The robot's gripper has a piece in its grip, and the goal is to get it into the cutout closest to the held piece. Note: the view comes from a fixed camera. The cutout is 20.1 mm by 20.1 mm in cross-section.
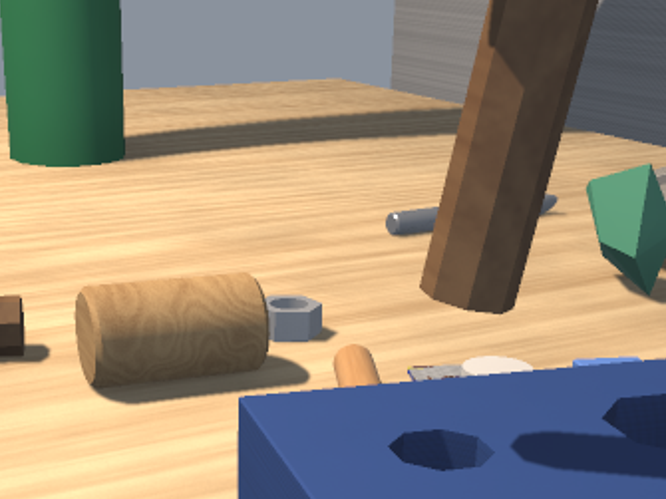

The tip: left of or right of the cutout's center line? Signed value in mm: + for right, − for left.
2.8

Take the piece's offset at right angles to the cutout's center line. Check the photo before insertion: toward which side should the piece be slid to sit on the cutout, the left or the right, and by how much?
The left, 2.8 mm

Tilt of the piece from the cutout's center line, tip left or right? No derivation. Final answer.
left

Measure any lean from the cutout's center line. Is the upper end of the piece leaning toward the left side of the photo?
No

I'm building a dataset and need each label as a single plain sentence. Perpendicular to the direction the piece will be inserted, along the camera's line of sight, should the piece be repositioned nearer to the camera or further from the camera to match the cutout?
It should be repositioned nearer to the camera.

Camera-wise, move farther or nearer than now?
Nearer

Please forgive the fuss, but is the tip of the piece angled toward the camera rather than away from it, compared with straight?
Yes

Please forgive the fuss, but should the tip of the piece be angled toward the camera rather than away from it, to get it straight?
No
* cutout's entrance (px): [441, 449]
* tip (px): [466, 298]
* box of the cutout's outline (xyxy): [390, 429, 492, 470]
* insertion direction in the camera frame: [-0.01, 0.92, 0.39]

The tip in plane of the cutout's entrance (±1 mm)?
no
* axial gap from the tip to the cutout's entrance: 30.2 mm
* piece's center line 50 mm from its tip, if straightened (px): [486, 33]
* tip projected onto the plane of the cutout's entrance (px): [455, 439]
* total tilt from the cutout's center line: 10 degrees
